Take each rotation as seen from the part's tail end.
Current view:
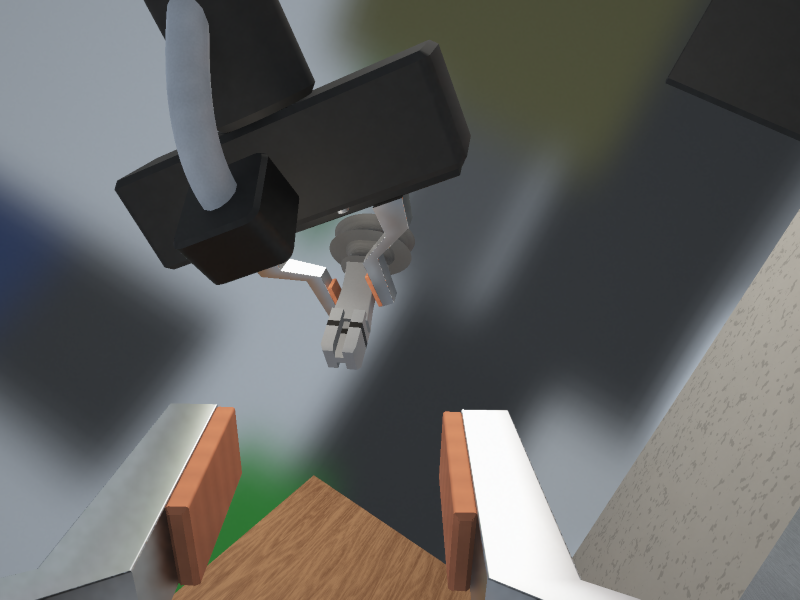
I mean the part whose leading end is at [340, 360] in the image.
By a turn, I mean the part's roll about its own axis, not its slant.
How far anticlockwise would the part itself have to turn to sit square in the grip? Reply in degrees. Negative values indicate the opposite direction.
-19
